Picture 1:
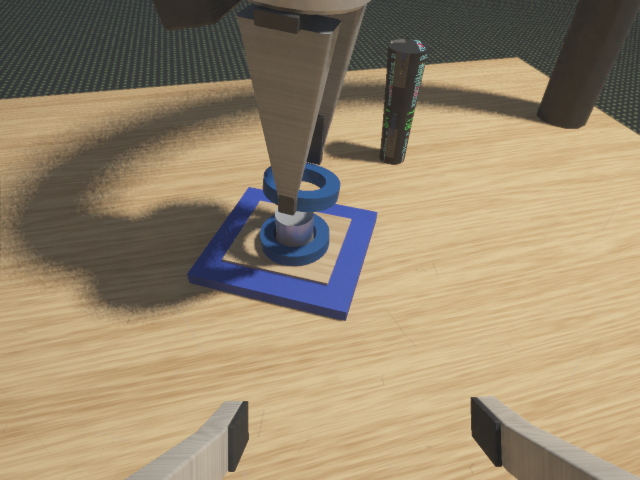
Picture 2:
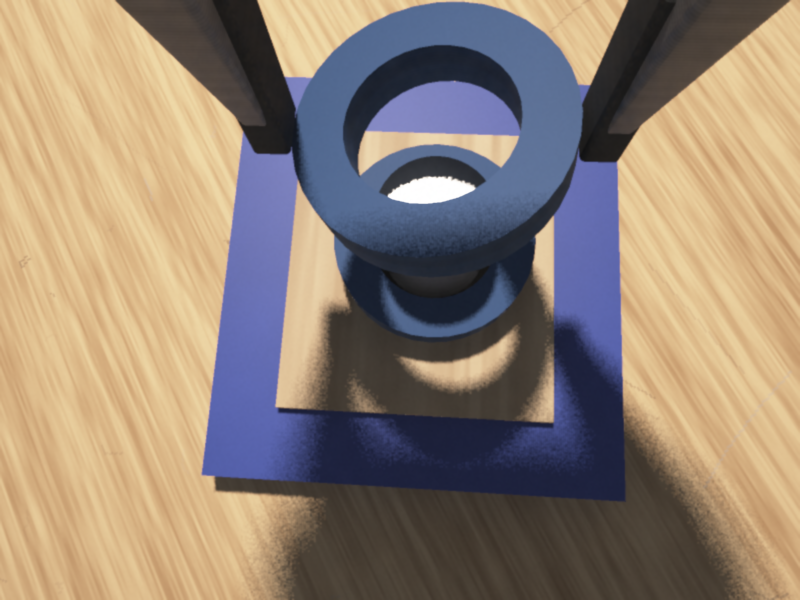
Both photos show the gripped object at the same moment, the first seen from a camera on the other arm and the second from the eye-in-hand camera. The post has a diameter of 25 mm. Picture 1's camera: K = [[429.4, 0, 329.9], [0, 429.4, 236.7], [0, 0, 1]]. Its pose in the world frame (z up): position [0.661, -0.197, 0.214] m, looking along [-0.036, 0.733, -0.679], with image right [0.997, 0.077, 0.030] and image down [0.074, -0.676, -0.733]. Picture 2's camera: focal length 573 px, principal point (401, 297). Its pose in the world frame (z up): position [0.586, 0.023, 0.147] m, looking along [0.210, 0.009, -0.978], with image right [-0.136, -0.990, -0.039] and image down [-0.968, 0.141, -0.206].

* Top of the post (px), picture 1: (294, 213)
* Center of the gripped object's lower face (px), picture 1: (300, 192)
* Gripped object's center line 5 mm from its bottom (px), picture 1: (301, 184)
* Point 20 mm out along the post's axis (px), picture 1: (293, 188)
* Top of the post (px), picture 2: (435, 212)
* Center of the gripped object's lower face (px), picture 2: (438, 151)
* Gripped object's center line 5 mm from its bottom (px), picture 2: (433, 135)
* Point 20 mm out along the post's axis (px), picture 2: (437, 171)
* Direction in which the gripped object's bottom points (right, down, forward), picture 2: [0.20, 0.29, 0.94]
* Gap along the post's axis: 18.1 mm
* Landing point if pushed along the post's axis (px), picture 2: (435, 191)
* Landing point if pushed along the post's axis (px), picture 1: (301, 214)
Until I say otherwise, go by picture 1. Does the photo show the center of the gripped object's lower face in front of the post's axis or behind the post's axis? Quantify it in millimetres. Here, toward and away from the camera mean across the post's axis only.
1.4 mm in front
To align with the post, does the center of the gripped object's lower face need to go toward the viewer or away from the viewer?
Away
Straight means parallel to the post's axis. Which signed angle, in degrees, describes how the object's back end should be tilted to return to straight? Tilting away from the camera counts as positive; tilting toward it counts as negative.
-7°
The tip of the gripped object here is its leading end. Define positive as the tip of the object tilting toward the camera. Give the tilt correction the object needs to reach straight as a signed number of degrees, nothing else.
-7
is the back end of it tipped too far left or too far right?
right
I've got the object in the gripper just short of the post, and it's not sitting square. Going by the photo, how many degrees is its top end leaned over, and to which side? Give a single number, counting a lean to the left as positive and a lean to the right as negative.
-8°
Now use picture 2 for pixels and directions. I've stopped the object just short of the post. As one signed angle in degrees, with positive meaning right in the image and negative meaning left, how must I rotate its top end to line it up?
10°
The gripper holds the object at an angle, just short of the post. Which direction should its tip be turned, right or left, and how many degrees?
Left, 10 degrees
